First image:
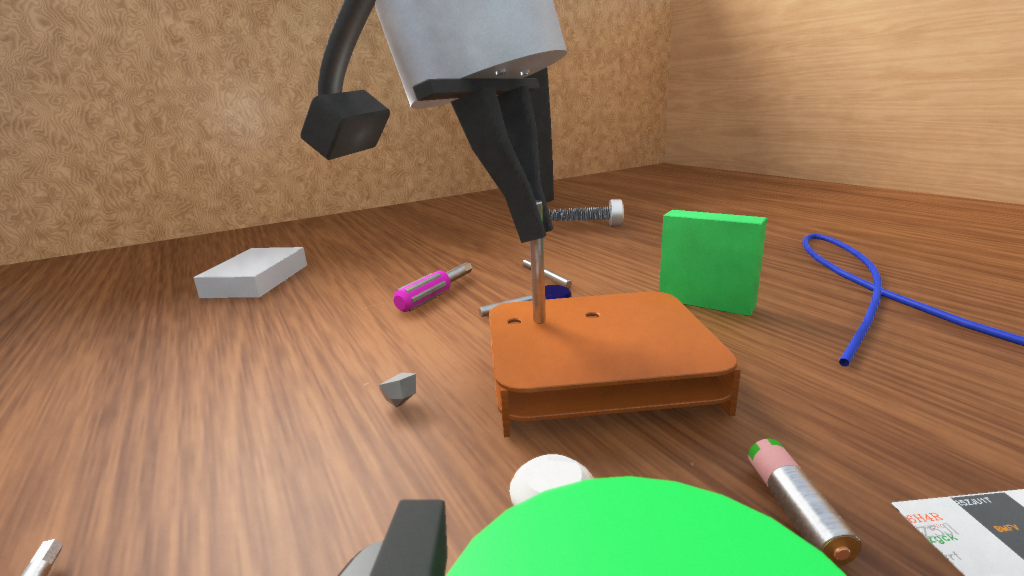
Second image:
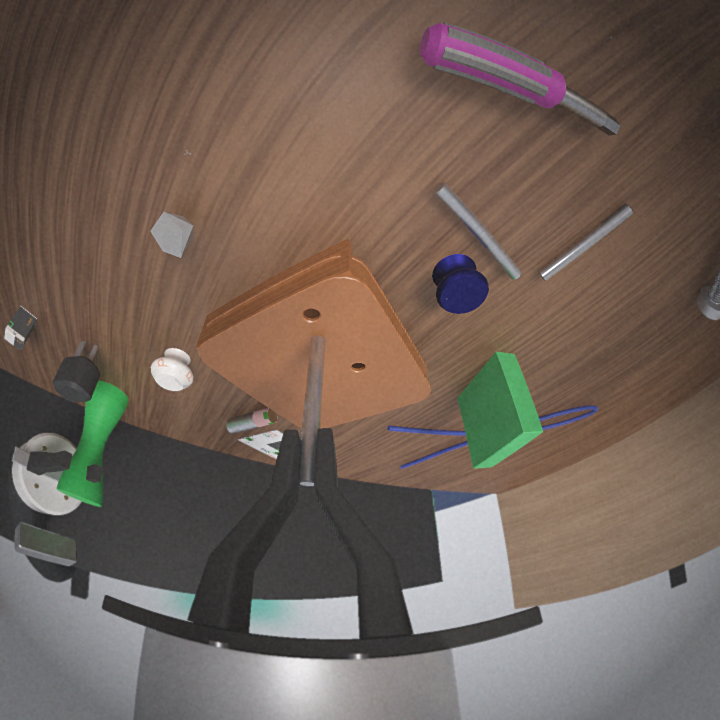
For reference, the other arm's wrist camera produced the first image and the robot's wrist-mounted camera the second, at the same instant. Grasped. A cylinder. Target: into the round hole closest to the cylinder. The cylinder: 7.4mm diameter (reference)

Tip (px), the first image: x=539, y=321
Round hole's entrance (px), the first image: x=514, y=321
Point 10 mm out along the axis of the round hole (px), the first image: x=513, y=305
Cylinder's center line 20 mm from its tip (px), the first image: x=538, y=289
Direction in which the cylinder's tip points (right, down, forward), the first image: [0.06, 0.92, 0.40]
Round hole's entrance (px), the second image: x=311, y=315
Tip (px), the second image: x=318, y=339
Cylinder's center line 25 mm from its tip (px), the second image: x=314, y=382
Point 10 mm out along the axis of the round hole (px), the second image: x=310, y=332
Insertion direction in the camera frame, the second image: [-0.05, -0.79, 0.61]
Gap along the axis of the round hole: 1.2 mm
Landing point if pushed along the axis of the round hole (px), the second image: x=318, y=337
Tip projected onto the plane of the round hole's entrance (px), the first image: x=539, y=323
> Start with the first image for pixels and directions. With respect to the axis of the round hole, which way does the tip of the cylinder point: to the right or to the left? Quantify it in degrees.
0 degrees
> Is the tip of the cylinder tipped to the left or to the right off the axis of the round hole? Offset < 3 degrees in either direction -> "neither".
neither
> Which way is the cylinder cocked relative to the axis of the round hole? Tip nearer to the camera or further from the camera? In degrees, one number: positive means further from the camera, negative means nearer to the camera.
3
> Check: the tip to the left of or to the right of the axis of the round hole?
Right
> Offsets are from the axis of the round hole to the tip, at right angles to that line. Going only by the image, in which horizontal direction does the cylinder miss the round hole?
Rightward
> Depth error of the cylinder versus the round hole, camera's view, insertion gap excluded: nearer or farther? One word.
nearer
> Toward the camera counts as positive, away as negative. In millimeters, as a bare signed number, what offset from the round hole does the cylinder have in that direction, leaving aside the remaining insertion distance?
3.9
